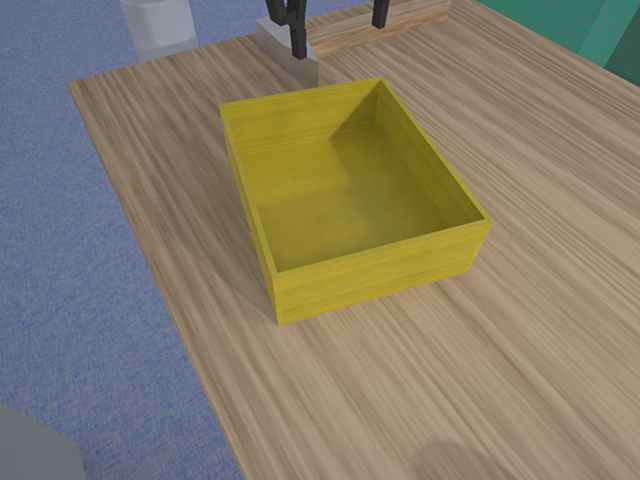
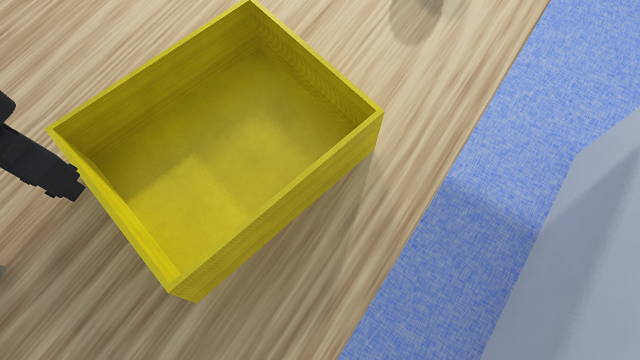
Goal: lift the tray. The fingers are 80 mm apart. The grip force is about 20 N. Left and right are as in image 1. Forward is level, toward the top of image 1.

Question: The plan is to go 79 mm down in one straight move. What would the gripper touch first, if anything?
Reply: The tray
